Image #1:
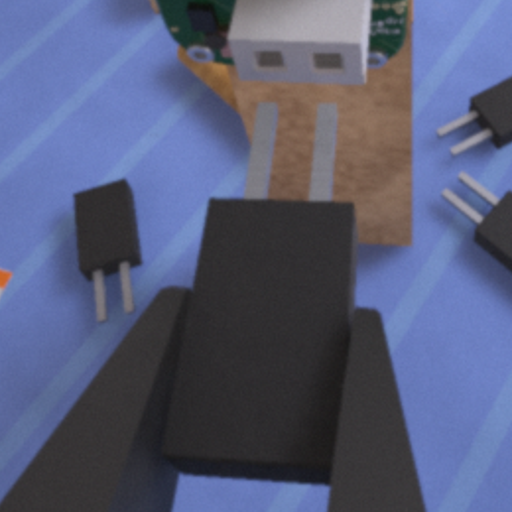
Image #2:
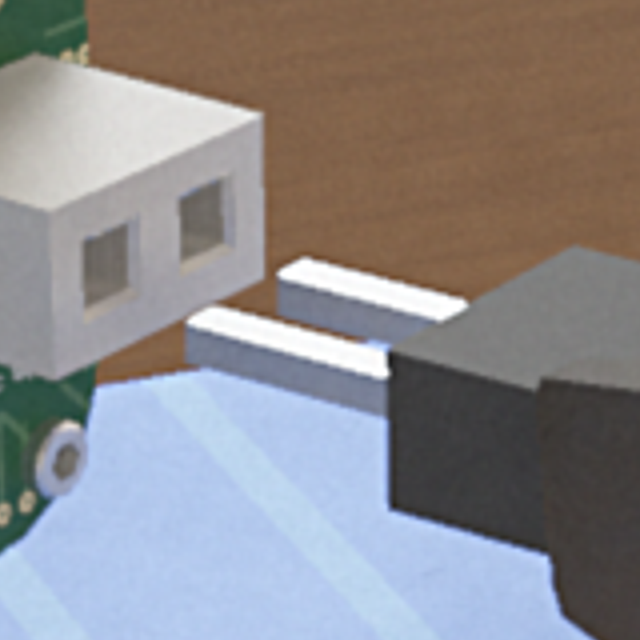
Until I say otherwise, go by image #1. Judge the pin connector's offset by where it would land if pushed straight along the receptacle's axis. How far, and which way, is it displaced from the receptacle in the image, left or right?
1 mm right

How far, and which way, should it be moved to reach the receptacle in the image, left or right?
1 mm left

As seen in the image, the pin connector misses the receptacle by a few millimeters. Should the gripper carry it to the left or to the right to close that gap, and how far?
To the left, 1 mm

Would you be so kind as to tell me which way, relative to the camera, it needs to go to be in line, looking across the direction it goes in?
Toward the camera
